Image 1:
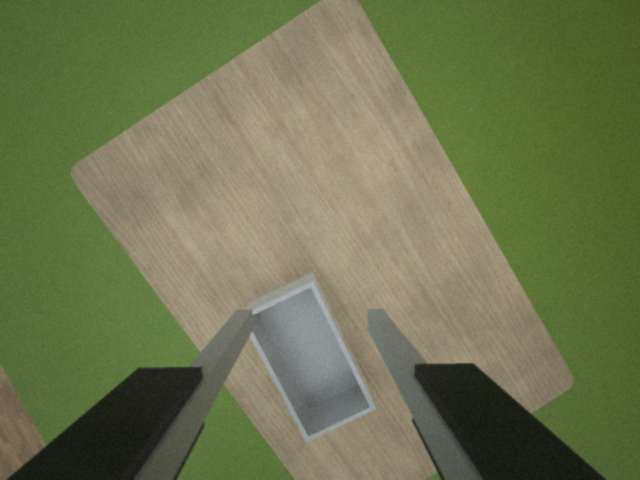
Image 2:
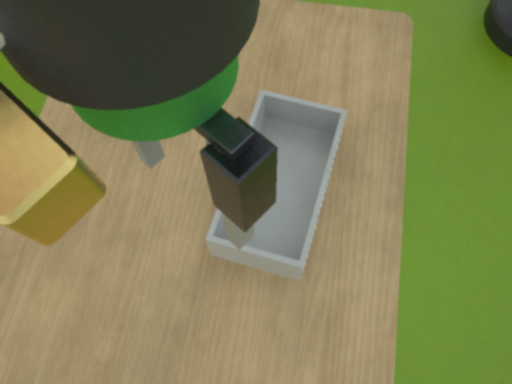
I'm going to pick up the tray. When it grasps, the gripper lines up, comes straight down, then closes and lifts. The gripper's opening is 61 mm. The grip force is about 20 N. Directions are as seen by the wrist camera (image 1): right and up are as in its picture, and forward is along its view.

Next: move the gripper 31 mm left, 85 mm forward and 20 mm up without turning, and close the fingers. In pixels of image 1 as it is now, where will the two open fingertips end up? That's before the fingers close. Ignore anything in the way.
[246, 264] and [314, 264]

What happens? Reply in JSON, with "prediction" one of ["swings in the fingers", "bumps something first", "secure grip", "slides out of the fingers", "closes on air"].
{"prediction": "closes on air"}
